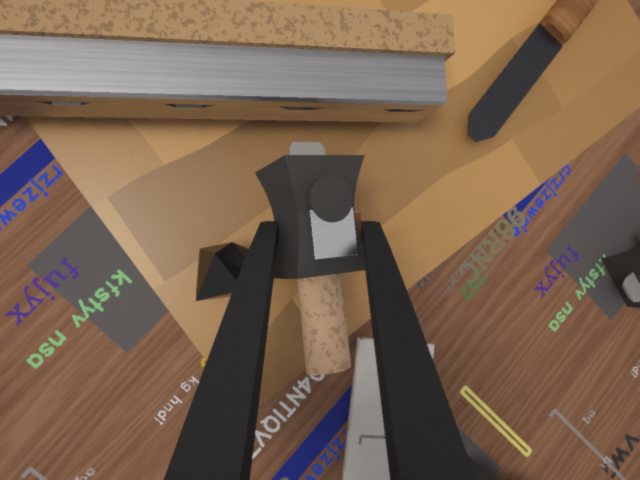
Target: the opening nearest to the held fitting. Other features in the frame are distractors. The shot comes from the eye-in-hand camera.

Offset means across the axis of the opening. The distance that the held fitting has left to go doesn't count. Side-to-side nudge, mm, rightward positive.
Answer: -1.1 mm

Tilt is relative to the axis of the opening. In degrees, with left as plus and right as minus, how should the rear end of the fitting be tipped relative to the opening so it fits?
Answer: +3°

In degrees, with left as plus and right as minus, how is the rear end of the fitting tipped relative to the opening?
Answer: -3°

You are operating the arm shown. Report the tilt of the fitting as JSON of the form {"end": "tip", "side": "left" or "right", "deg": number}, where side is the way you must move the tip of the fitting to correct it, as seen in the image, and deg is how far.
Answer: {"end": "tip", "side": "right", "deg": 3}

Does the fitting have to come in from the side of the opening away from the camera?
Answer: No

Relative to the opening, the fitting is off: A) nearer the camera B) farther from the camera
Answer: A
